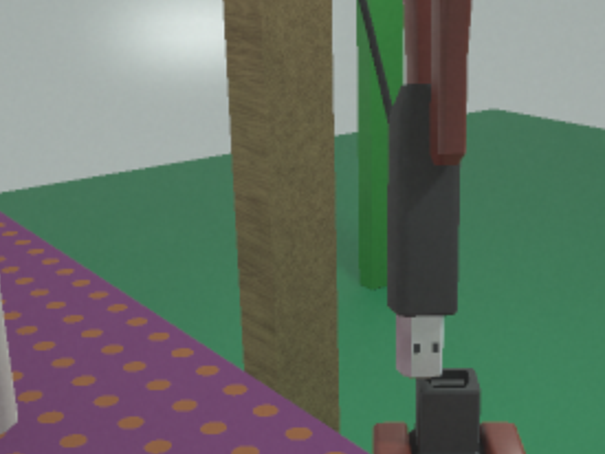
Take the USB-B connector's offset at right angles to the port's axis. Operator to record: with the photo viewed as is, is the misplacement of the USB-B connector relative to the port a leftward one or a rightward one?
Leftward
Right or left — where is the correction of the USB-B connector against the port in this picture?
Right
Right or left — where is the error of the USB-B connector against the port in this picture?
Left
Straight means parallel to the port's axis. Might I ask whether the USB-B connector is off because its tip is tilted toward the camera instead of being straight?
Yes
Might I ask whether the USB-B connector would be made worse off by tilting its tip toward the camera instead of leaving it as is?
Yes
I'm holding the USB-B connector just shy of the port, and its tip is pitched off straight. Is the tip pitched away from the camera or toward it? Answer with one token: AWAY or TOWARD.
TOWARD
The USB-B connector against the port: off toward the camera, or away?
toward the camera
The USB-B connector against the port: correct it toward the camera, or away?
away
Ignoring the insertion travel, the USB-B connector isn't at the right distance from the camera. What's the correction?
Move it farther from the camera.
